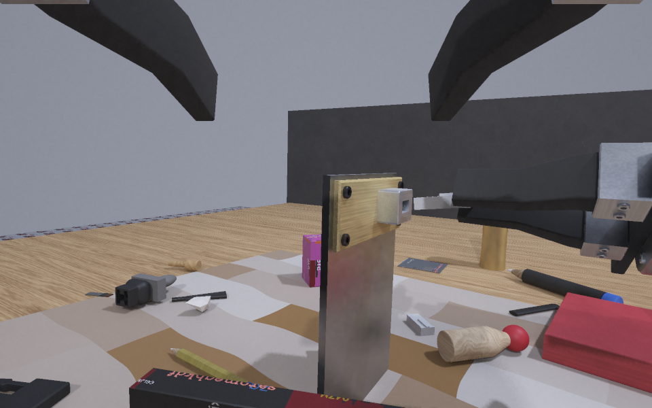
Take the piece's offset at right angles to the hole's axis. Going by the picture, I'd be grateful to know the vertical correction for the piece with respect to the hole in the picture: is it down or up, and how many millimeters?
Down, 2 mm
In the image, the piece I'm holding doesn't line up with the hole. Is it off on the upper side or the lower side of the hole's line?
upper
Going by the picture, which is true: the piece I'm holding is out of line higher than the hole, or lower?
higher
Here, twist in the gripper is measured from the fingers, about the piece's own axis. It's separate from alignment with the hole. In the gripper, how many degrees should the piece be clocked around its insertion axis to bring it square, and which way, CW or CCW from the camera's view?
30° CW
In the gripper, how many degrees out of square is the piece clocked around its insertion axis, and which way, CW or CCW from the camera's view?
30° CCW
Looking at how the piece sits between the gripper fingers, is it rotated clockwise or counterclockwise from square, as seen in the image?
Counterclockwise
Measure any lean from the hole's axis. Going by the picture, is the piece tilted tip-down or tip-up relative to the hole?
tip-down
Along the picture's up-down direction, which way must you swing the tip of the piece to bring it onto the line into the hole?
Upward
